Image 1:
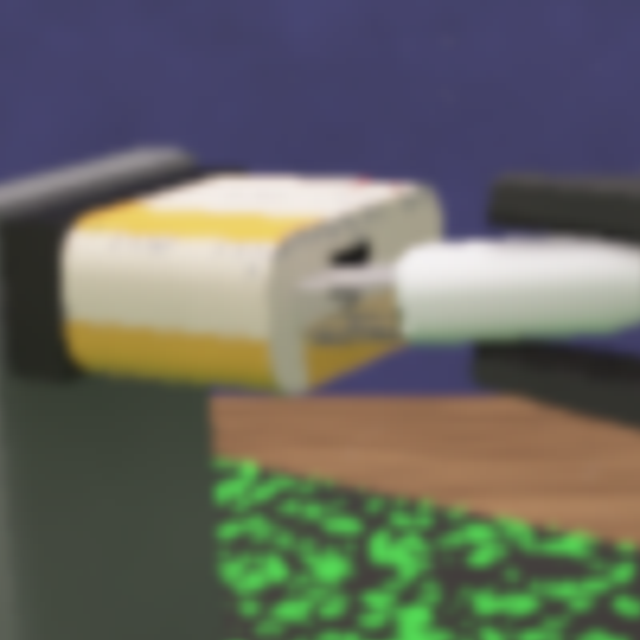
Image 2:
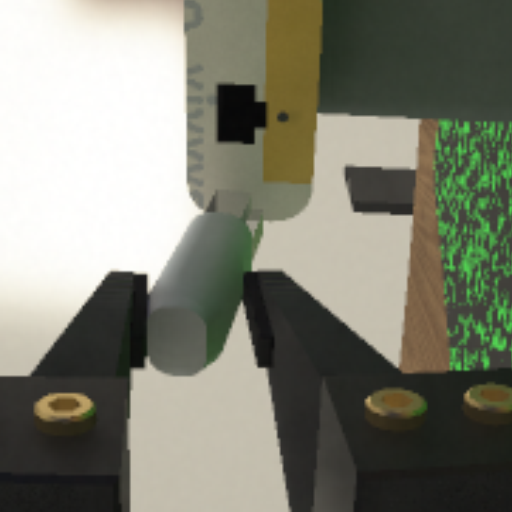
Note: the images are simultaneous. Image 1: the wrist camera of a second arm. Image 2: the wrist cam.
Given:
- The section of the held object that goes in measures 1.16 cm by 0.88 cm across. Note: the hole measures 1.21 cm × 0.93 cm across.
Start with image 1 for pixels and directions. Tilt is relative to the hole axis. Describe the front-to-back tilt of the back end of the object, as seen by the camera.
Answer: Leaning away from the camera
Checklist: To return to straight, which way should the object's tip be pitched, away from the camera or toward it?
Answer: The tip should be pitched 11° away from the camera.
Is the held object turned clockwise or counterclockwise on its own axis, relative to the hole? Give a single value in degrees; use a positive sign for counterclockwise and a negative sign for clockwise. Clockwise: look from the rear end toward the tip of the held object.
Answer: 1
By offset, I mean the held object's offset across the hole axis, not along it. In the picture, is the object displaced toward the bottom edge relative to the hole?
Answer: Yes
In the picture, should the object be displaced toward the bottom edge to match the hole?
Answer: No
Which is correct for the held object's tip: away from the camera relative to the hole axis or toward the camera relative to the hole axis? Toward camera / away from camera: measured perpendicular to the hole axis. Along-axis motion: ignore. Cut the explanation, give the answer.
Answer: Toward
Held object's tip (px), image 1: [308, 303]
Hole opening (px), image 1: [351, 270]
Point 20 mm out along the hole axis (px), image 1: [474, 278]
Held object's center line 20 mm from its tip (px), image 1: [449, 293]
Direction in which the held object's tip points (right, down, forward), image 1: [-0.90, 0.10, 0.42]
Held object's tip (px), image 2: [234, 219]
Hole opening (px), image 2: [235, 114]
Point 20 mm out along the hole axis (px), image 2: [225, 173]
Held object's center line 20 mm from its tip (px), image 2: [213, 263]
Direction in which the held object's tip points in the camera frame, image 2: [0.24, -0.29, 0.93]
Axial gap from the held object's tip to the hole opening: 4.6 mm
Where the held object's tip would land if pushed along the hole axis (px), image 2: [236, 205]
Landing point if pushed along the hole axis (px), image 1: [279, 300]
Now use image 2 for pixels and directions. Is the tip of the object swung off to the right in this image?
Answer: Yes.
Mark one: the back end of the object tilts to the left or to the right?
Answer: left
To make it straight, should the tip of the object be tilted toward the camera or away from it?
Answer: The tip should be tilted 12° toward the camera.
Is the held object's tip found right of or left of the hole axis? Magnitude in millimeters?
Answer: 2.8 mm right
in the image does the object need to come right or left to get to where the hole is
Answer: left
